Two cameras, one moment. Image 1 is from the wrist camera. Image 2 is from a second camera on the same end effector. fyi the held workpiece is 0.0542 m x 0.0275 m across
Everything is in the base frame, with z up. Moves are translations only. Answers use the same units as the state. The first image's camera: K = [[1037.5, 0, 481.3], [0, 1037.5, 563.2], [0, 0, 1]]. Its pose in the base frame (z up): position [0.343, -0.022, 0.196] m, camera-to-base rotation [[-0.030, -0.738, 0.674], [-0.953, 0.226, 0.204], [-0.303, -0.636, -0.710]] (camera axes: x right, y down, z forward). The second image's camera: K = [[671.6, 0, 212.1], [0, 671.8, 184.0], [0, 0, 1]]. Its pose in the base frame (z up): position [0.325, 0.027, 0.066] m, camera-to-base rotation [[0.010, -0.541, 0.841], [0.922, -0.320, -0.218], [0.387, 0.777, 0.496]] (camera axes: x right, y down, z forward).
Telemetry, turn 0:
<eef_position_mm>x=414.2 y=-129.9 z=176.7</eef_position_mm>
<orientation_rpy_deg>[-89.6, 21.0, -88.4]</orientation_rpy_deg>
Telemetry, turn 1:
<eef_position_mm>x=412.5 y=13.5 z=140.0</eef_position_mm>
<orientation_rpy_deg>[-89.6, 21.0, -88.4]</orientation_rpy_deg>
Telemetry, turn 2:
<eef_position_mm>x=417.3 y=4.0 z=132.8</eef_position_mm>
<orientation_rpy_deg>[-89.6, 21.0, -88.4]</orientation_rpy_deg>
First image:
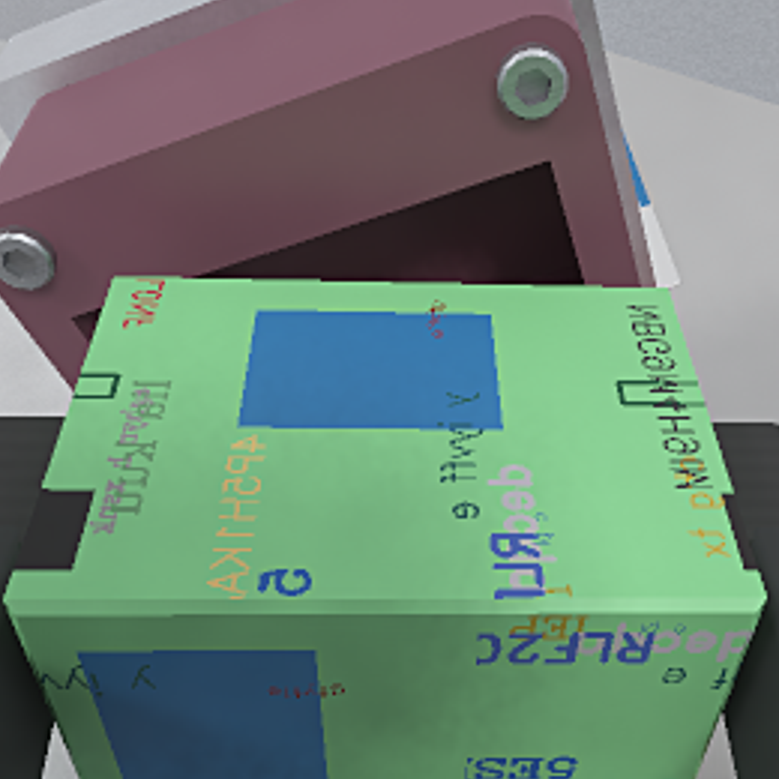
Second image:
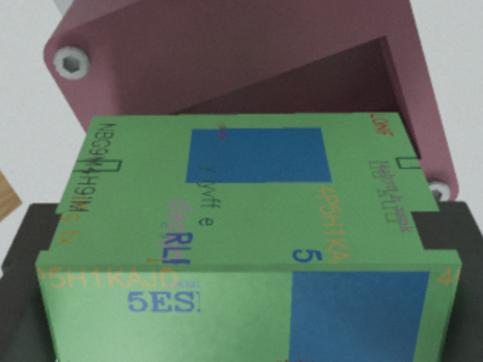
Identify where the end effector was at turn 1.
x=412.5 y=13.5 z=140.0
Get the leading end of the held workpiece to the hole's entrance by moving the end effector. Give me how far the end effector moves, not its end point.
x=9.3 y=5.6 z=0.7
